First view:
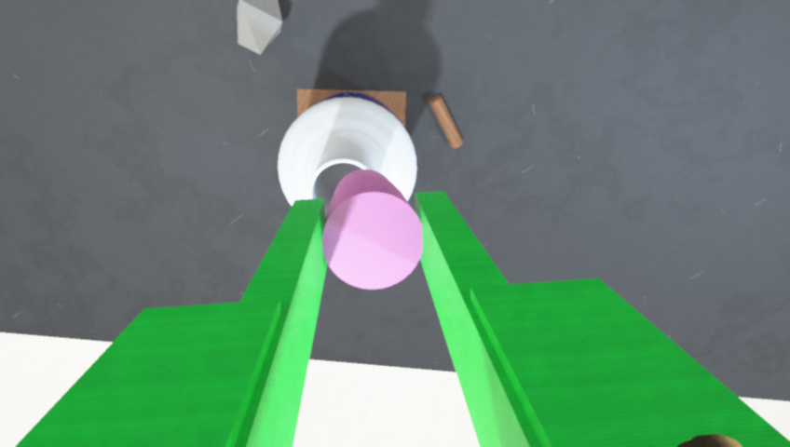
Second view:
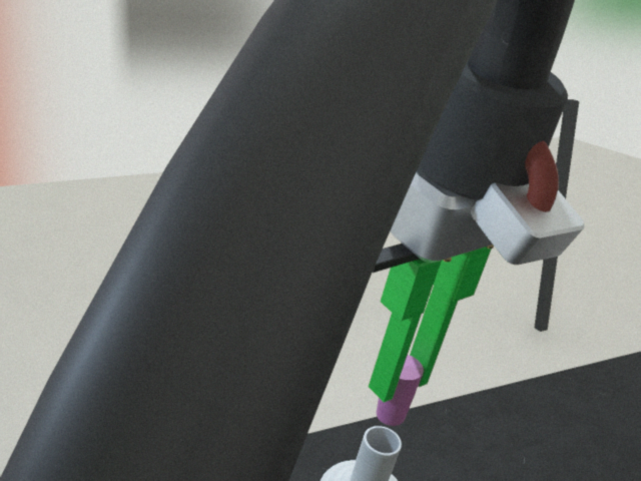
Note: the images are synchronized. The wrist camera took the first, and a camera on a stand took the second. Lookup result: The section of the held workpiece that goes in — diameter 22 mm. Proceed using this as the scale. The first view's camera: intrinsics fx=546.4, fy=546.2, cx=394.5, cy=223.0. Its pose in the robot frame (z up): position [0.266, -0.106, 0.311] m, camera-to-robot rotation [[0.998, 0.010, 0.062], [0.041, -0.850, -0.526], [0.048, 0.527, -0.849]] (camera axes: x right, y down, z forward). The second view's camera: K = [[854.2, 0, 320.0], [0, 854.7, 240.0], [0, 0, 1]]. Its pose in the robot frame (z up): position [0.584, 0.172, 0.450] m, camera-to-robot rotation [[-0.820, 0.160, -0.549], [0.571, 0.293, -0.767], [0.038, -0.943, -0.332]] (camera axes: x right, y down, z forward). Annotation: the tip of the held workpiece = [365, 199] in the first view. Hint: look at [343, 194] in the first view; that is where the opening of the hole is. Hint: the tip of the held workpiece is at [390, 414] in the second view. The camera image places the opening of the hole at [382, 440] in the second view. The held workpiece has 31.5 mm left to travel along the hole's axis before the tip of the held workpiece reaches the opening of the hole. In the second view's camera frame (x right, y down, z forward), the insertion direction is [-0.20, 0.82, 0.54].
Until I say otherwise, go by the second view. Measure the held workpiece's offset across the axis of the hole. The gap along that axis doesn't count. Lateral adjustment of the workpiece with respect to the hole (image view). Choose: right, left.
Right
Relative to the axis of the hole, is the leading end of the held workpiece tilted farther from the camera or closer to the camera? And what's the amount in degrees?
1° farther
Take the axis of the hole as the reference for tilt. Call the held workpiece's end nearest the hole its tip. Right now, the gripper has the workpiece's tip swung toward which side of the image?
Right
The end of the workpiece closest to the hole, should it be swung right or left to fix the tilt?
It should be swung left.
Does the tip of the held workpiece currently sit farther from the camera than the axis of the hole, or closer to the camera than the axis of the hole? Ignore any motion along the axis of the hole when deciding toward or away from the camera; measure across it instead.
closer
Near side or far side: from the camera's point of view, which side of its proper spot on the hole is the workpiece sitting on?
Near side
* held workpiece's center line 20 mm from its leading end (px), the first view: [368, 216]
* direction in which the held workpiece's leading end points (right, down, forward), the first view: [-0.10, -0.28, 0.96]
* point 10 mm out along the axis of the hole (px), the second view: [386, 429]
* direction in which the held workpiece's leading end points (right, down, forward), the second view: [-0.16, 0.82, 0.55]
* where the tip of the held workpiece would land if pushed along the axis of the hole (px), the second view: [378, 448]
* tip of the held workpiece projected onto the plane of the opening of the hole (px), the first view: [364, 180]
